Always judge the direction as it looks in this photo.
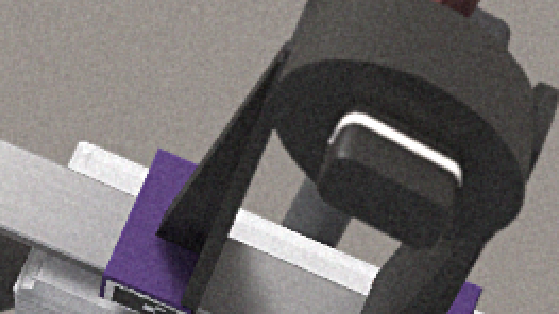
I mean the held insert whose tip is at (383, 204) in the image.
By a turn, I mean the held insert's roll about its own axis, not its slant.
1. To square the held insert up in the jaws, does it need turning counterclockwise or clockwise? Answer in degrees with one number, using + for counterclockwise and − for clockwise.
4.7
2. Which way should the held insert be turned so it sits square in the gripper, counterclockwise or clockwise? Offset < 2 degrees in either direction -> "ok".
counterclockwise
